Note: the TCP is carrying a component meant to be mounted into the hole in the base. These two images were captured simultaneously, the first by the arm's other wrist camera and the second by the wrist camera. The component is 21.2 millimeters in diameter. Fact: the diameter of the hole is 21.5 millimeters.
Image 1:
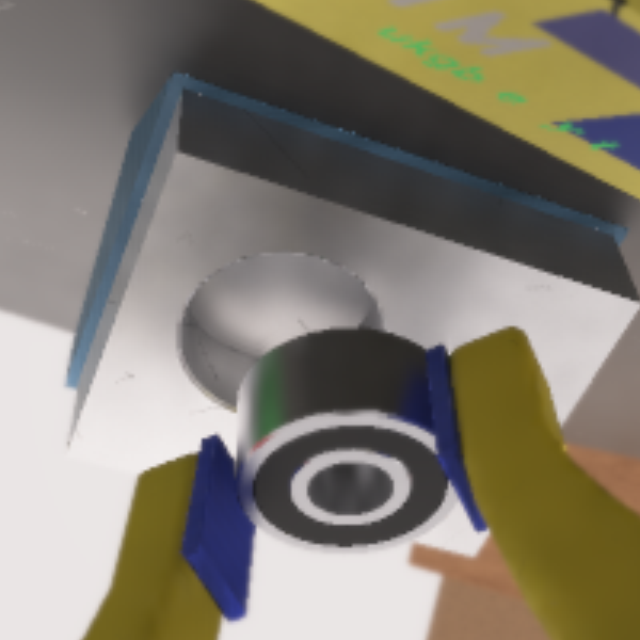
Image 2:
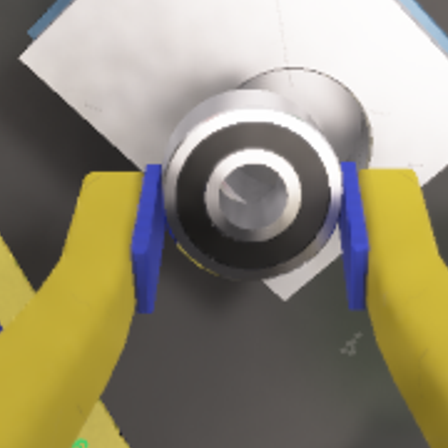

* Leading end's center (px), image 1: (346, 404)
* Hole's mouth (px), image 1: (282, 341)
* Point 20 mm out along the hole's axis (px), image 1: (286, 470)
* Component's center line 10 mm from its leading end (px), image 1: (350, 485)
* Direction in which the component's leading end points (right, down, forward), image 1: [-0.05, -0.73, 0.69]
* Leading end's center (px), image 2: (247, 171)
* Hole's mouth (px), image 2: (291, 145)
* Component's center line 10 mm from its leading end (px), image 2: (253, 195)
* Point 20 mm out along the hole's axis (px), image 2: (297, 206)
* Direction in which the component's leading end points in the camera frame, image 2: [-0.09, -0.25, 0.96]
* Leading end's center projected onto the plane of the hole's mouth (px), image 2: (247, 137)
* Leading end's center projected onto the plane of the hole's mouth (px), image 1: (339, 329)
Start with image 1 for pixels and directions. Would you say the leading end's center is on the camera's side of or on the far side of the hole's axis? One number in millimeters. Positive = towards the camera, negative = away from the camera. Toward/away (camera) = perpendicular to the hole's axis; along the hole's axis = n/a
1
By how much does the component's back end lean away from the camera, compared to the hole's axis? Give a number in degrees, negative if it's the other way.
8
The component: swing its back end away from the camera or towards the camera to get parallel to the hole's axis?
Towards
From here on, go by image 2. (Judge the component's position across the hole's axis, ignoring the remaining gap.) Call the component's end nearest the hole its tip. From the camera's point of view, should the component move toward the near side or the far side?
Toward the far side.
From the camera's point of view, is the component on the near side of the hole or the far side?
The near side.
